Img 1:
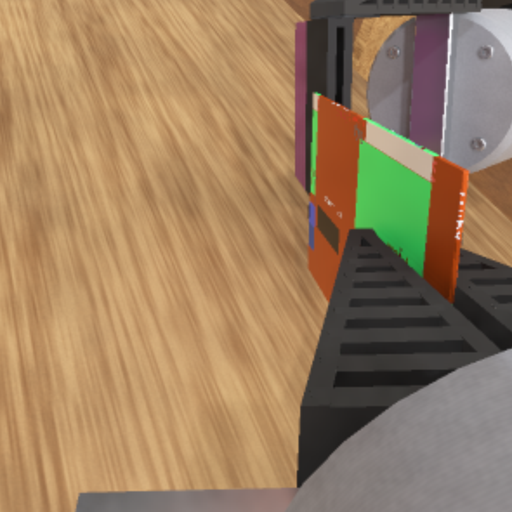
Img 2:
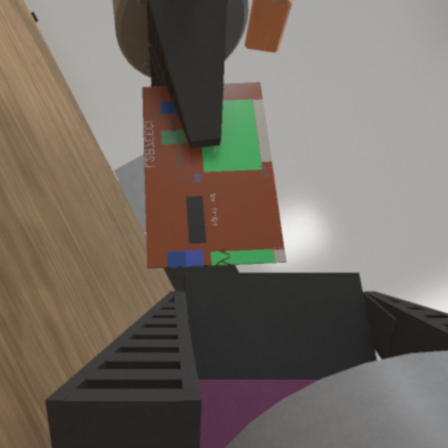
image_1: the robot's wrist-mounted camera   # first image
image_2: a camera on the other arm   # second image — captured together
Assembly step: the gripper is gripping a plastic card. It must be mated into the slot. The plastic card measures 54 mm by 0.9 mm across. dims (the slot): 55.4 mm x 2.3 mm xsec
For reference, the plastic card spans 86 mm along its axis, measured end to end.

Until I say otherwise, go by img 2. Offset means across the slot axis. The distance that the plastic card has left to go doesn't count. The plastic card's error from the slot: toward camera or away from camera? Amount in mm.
Away from camera, 5 mm.

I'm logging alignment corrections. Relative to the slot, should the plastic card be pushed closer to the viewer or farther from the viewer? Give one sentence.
It should be pushed closer to the viewer.

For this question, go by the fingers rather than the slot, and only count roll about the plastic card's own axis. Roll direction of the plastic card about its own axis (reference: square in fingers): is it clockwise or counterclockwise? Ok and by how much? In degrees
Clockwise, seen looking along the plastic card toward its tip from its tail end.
0°

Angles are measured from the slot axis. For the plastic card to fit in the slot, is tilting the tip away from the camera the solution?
No

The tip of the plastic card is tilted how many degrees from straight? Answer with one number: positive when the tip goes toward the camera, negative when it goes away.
-4°

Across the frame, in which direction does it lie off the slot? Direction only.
left

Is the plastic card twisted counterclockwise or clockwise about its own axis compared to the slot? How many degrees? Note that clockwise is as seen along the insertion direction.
1° clockwise

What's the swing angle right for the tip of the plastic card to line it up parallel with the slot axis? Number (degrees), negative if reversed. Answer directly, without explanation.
-1

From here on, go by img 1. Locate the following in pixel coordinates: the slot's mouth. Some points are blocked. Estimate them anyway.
(338, 122)

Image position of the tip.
(311, 183)

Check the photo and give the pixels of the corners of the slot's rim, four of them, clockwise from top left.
(336, 27), (344, 27), (340, 209), (332, 209)

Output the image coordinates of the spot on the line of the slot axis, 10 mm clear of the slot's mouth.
(346, 127)

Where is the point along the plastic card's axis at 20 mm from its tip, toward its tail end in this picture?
(330, 205)

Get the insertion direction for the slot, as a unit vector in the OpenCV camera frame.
[0.00, -0.26, 0.97]

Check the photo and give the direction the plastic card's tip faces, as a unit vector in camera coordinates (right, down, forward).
[-0.07, -0.29, 0.95]

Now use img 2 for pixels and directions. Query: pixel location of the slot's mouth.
(269, 275)

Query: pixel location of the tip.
(216, 265)

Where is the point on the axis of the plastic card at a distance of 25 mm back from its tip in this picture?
(211, 206)

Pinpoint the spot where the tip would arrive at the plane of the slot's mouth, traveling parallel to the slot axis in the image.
(217, 283)

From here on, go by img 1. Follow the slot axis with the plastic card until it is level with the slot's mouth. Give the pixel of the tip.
(307, 178)
